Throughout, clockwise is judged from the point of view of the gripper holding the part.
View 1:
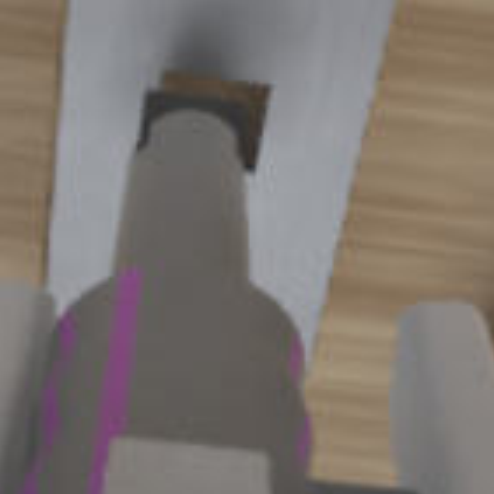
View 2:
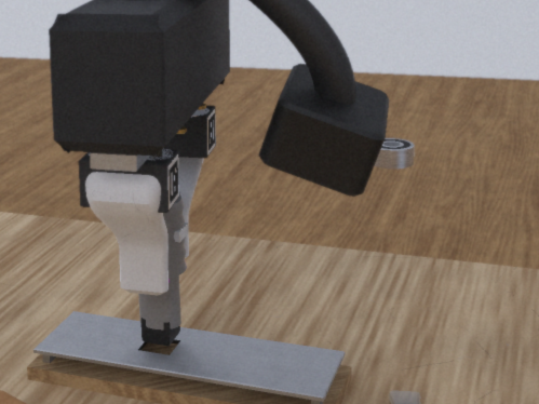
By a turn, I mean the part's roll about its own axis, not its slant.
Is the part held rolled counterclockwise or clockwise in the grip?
Clockwise
